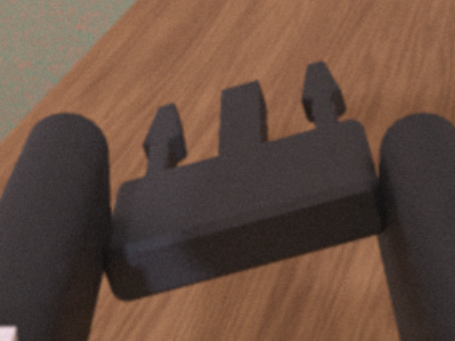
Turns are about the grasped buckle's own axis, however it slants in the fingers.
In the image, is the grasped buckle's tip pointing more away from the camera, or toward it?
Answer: away
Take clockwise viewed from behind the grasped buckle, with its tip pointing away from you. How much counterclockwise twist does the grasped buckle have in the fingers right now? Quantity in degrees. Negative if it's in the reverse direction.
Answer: 17
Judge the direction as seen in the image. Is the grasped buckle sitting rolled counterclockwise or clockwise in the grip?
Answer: counterclockwise
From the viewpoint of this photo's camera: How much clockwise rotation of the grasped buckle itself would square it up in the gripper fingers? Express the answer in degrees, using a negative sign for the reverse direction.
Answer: 17
